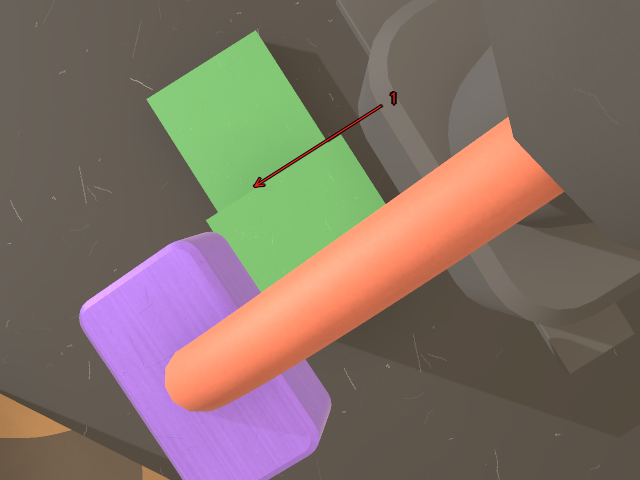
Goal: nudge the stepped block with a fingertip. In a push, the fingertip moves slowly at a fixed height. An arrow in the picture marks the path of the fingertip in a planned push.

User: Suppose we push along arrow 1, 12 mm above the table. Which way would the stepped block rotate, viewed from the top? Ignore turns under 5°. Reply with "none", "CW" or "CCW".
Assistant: CCW
